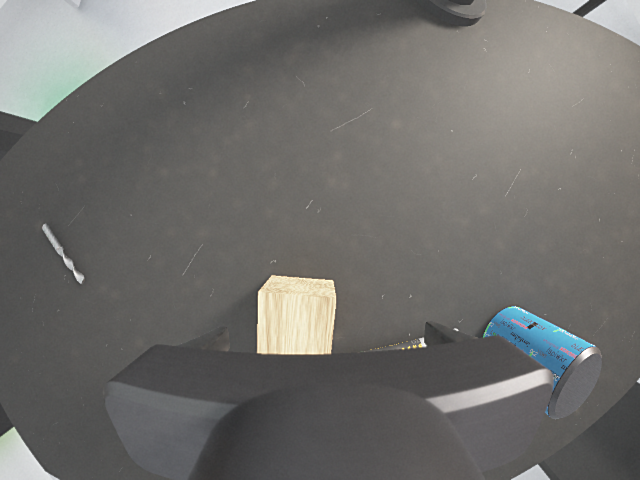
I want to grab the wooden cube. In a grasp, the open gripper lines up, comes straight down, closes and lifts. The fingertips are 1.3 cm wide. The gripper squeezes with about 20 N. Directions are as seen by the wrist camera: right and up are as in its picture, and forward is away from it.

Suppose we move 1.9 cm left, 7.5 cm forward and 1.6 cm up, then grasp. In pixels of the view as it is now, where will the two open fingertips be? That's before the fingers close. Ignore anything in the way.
[234, 285] and [367, 283]

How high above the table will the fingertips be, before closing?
2.6 cm

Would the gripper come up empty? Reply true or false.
false

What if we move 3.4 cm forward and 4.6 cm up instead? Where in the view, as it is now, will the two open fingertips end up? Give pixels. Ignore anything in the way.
[242, 250] and [408, 246]

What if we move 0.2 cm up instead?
[228, 334] and [424, 329]

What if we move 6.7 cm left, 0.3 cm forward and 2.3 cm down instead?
[140, 357] and [301, 373]

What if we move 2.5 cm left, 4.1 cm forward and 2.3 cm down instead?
[217, 345] and [366, 346]

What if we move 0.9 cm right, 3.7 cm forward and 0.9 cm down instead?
[259, 332] and [416, 327]

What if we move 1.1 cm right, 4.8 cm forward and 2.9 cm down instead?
[267, 353] and [412, 348]

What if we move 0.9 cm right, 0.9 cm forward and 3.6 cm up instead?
[246, 271] and [437, 265]

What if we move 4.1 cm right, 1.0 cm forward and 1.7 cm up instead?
[304, 305] and [478, 294]
